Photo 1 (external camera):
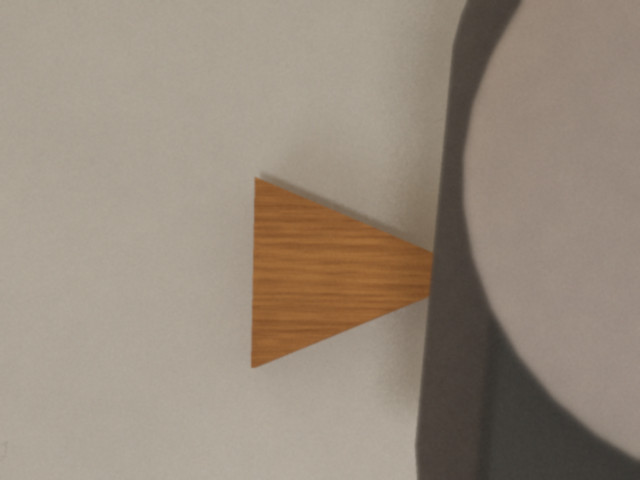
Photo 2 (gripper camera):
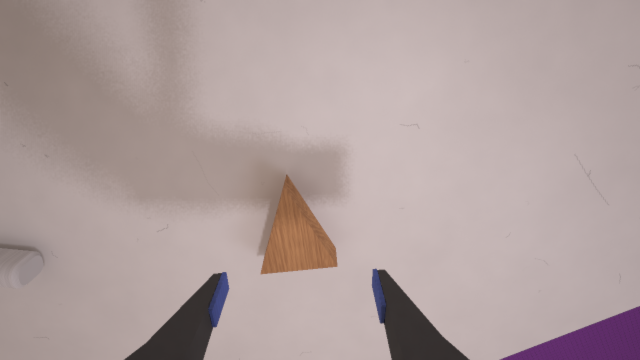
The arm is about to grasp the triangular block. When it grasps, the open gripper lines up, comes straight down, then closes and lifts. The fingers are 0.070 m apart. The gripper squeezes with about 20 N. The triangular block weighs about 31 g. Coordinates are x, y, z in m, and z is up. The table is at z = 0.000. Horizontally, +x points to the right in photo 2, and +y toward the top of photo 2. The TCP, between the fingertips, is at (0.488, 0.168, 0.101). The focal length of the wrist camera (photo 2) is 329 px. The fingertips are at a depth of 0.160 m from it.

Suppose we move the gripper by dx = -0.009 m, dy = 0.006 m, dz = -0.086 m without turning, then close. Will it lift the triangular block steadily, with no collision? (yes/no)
yes
